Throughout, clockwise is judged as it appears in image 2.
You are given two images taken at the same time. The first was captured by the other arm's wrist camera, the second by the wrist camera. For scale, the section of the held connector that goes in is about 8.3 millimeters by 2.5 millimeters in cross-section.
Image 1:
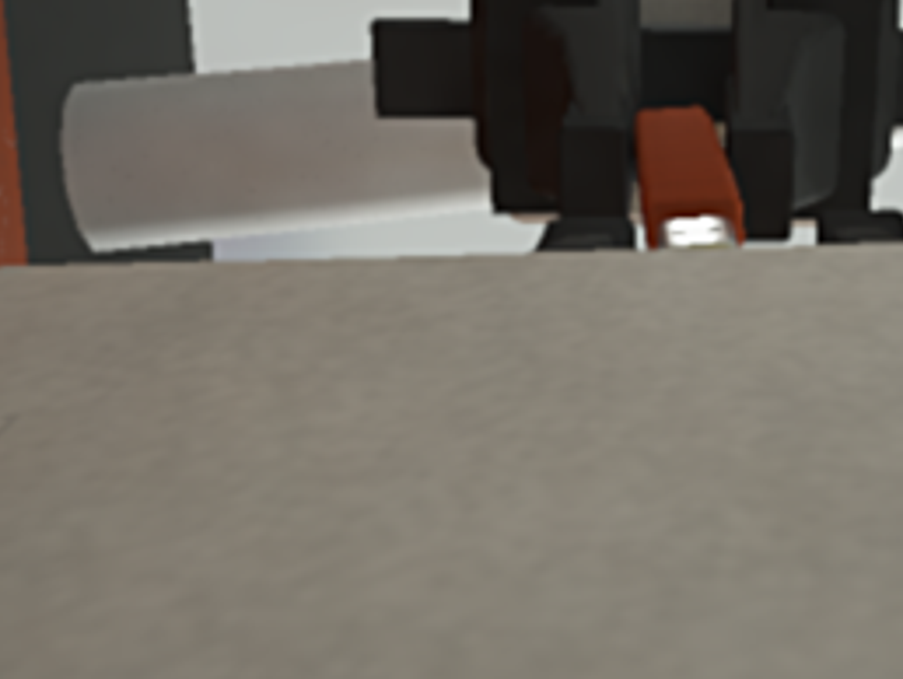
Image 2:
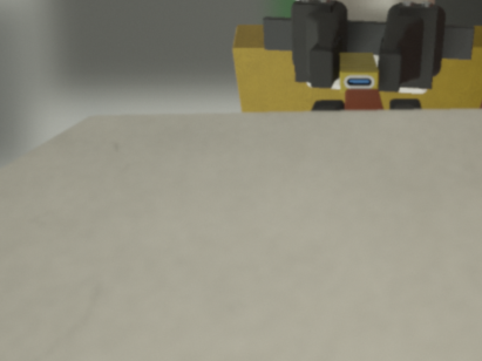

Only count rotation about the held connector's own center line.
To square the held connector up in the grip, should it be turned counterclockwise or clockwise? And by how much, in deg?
4 deg counterclockwise

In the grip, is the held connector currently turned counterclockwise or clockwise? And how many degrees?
4 deg clockwise
